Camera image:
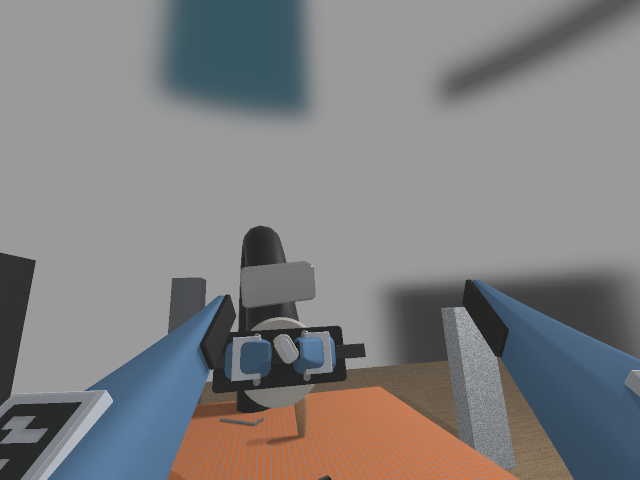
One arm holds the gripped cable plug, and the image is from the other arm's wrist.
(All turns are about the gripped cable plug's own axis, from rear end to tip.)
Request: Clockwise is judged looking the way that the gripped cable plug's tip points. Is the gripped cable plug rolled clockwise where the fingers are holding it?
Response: Yes
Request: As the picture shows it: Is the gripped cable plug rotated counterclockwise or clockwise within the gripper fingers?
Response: Counterclockwise
